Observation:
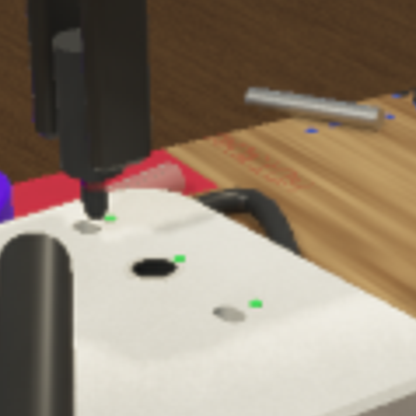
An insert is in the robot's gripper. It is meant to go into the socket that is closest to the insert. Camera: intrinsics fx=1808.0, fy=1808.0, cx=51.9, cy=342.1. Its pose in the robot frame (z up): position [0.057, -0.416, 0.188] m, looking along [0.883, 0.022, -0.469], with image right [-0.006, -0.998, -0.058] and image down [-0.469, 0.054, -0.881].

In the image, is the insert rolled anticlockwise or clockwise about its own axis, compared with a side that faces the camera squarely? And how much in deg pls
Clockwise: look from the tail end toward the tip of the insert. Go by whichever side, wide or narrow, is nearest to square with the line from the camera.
Can't tell exactly from this view: somewhere between 6° clockwise and 40° anticlockwise. I'd look again from closer, or from another side.
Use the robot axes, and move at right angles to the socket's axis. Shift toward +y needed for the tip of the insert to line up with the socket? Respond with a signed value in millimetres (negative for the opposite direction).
+2
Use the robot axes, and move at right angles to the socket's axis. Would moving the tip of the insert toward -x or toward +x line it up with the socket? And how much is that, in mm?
+x, 2 mm
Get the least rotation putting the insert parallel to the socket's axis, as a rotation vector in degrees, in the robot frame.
[0, 0, 0]
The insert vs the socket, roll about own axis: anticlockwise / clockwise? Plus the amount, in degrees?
Can't tell exactly from this view: somewhere between 53° clockwise and 7° clockwise. A closer look or another angle would help.
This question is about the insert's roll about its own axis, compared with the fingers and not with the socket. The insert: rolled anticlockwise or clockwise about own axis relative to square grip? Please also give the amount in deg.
Can't tell exactly from this view: probably between 33° clockwise and 13° anticlockwise. A closer look or another angle would help.
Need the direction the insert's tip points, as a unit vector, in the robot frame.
[0.00, 0.00, -1.00]
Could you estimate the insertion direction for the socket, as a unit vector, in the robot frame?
[0.00, 0.00, -1.00]
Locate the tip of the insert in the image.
x=95, y=215
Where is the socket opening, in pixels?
x=86, y=227
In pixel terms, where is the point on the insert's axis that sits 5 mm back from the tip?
x=93, y=186
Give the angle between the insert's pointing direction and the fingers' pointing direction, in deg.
0°
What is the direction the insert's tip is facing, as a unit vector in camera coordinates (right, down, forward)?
[0.06, 0.88, 0.47]
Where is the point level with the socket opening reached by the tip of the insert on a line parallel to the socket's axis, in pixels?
x=96, y=232
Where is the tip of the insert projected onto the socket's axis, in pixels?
x=85, y=210
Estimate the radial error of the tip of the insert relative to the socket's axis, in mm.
3 mm
